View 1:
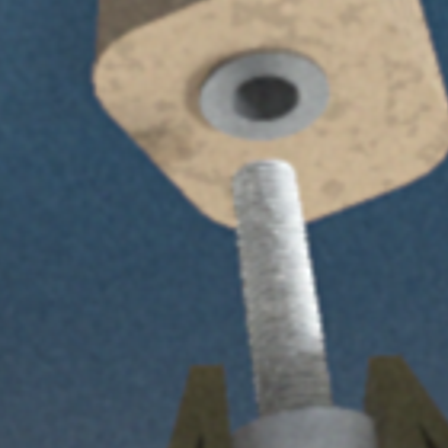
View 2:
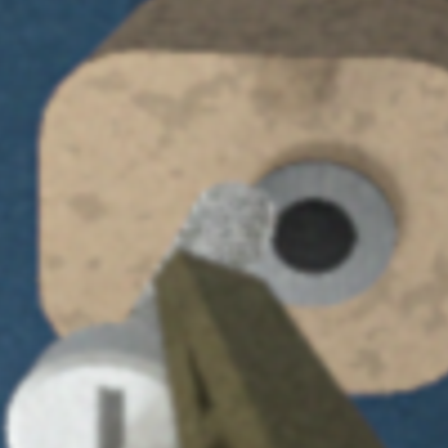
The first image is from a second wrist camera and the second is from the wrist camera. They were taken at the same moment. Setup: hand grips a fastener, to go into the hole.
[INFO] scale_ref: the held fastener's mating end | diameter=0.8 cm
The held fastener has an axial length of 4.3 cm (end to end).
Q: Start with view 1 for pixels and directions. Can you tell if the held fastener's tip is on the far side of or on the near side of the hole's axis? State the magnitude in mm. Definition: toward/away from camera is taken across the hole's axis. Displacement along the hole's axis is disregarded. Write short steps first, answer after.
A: View 1: leading end at (262, 177), hole at (265, 99)
View 2: leading end at (234, 216), hole at (313, 236)
Let g be the gap along the axis, d the offset away from view 1's camera, and s the offset to the right in view 1
s ≈ -1.2 mm
In view 1 it looks 9.9 mm out along the axis: 0.73 g + 0.68 d = 9.9
In view 2 it looks -7.7 mm across the axis (right is positive): -0.99 d - 0.15 s = -7.7
Solving: g = 6.1 mm, d = 8.0 mm
Final answer: Far side, 8.0 mm
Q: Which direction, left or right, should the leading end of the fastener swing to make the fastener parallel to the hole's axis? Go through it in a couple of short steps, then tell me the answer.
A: Leading end at (262, 177)
30 mm back along its center line: (292, 384)
If it were straight, that would be at (281, 385)
The difference has a component of 11.1 px right
At about 9.62 px/mm, that's 11.1 / 9.62 = 1.2 mm
Its rear end leans asin(1.2 / 30) = 2° that way, so its leading end points left
Final answer: Right
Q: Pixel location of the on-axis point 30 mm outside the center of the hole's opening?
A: (285, 300)
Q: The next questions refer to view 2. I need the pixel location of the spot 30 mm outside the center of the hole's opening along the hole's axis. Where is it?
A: (263, 374)
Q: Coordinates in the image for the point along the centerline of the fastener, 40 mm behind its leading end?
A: (119, 430)
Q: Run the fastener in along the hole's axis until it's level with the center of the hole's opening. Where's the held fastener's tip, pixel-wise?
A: (245, 194)
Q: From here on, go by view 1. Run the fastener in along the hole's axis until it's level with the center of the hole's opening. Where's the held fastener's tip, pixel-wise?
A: (259, 141)
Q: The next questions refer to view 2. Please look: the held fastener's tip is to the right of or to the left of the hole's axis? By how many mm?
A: Left, 7.8 mm
